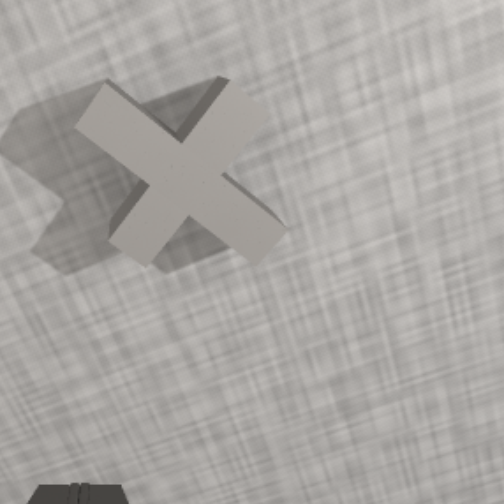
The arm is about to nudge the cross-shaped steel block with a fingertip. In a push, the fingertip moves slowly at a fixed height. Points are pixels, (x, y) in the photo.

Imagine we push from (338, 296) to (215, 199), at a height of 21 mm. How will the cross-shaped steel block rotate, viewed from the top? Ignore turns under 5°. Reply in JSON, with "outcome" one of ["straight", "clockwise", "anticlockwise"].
{"outcome": "straight"}
